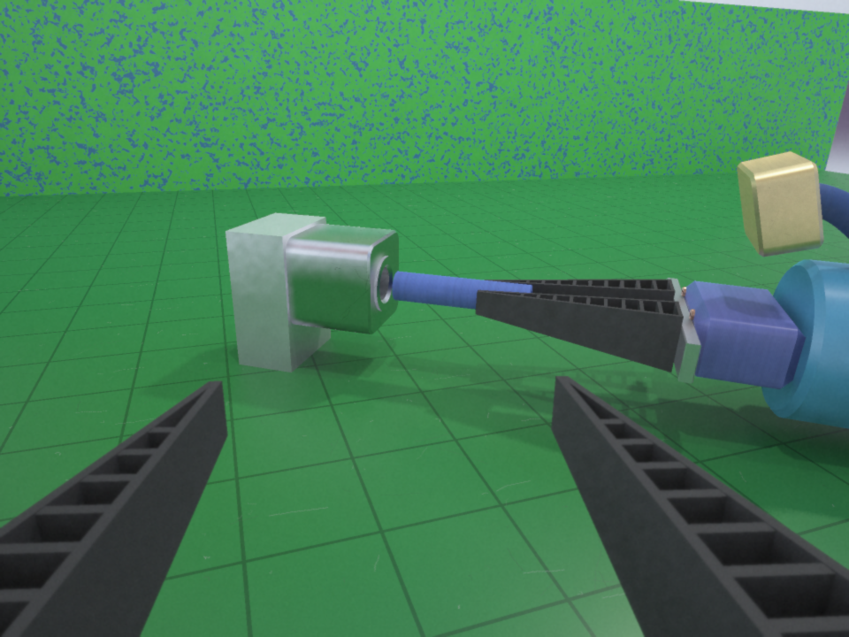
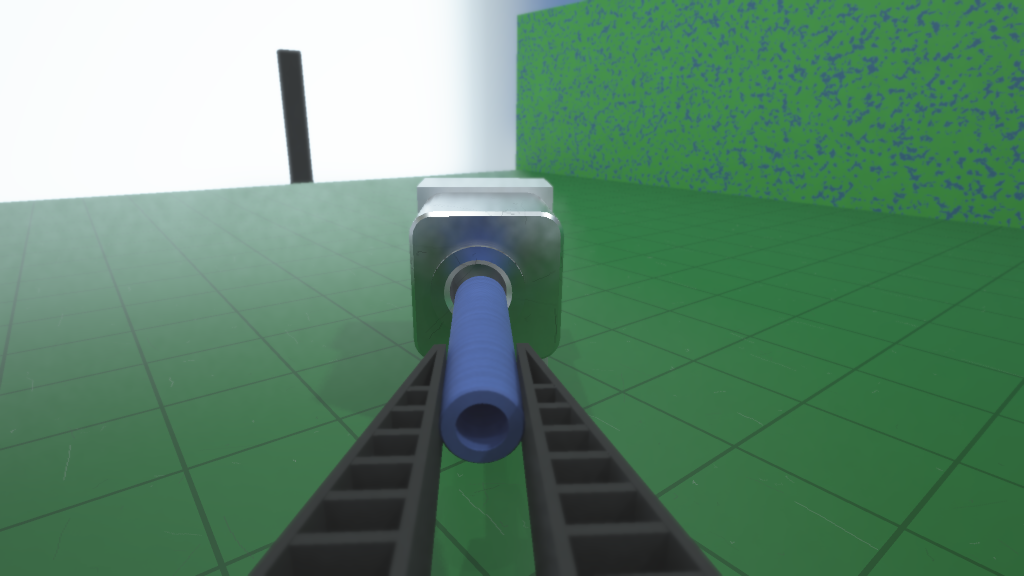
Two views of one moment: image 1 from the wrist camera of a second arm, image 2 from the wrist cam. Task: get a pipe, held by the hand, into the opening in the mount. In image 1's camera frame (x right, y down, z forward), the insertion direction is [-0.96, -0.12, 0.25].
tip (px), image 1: (396, 285)
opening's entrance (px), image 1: (386, 283)
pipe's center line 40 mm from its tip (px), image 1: (468, 293)
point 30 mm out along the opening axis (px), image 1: (439, 289)
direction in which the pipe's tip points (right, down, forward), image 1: [-0.96, -0.12, 0.25]
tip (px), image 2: (480, 300)
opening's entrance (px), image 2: (478, 293)
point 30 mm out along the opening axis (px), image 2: (478, 327)
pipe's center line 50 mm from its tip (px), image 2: (481, 372)
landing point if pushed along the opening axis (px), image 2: (480, 295)
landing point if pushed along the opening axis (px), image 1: (386, 284)

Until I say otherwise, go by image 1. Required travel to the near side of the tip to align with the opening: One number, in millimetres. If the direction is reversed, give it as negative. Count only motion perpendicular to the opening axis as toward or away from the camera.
0.9

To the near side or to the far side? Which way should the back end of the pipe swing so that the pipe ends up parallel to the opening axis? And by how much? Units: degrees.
0 degrees

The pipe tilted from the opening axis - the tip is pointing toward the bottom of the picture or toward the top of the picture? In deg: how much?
0 degrees
